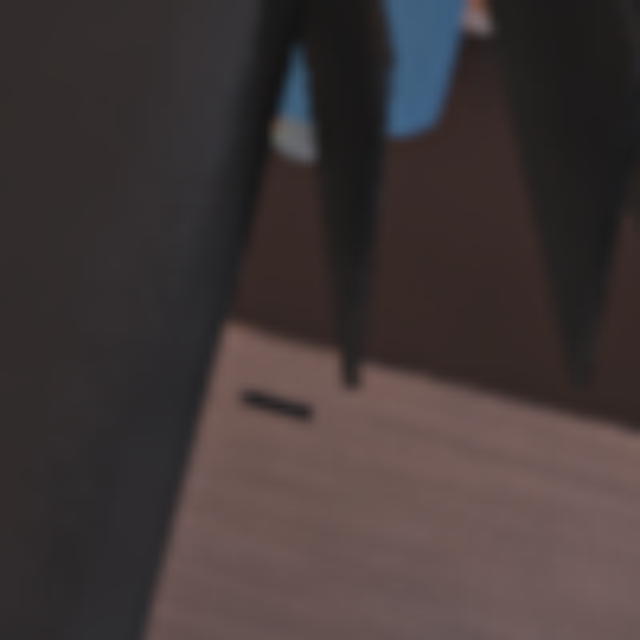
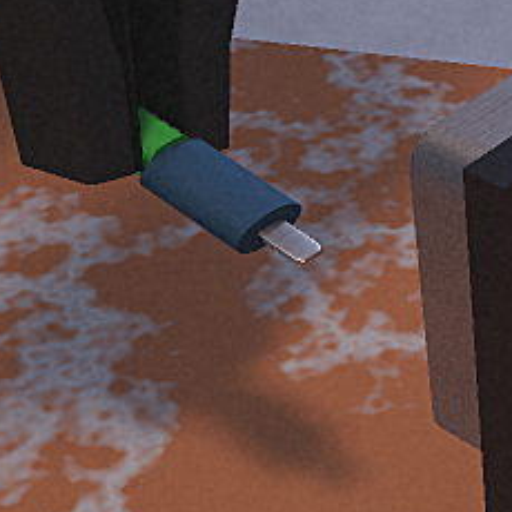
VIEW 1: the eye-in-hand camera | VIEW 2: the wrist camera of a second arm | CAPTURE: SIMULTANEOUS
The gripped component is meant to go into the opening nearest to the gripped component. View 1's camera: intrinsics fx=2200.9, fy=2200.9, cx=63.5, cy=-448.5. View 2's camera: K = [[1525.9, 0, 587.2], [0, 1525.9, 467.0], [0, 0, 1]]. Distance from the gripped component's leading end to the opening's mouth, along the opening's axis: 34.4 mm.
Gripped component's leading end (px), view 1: (316, 155)
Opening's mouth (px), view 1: (276, 404)
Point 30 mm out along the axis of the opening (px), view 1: (316, 179)
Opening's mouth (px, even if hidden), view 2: (486, 358)
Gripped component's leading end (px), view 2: (312, 257)
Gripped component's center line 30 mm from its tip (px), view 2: (177, 166)
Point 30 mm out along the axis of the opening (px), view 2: (334, 274)
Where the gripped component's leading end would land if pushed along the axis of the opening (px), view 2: (484, 352)
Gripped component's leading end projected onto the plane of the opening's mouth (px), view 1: (271, 419)
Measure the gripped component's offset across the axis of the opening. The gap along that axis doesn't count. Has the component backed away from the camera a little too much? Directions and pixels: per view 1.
No
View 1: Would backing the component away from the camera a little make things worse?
No
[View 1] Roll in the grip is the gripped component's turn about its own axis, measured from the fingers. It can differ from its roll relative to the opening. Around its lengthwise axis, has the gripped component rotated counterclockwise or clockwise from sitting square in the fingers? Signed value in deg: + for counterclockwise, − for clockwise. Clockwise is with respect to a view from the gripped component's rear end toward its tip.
-16
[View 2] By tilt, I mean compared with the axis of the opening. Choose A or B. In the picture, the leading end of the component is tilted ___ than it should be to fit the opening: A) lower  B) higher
A
